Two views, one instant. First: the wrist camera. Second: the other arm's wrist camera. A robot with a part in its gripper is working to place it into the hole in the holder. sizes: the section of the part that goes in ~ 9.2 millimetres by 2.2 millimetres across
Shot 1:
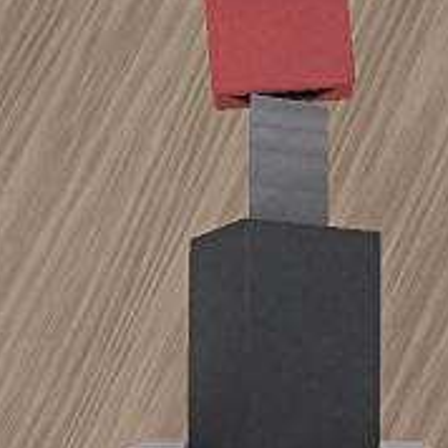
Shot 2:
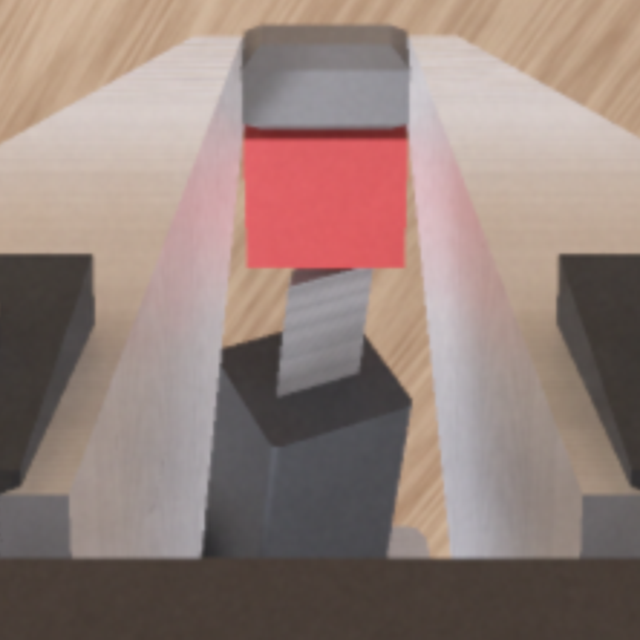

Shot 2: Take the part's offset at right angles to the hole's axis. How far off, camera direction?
1.6 mm too close to the camera.
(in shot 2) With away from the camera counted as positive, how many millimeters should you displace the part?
1.6 mm
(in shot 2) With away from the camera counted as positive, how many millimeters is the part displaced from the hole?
-1.6 mm
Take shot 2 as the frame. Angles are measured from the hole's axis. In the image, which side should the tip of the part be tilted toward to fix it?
Left
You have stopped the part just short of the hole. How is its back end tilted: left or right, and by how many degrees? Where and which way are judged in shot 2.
Left, 5°
